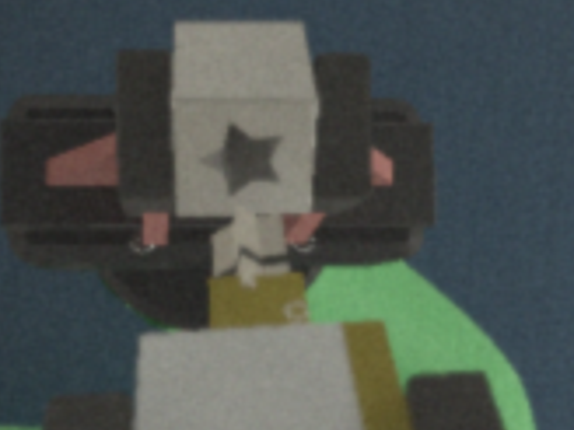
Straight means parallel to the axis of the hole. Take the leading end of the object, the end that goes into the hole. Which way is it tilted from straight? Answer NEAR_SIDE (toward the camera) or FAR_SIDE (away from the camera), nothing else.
FAR_SIDE
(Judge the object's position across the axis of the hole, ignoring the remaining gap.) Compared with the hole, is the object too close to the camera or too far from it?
Too far
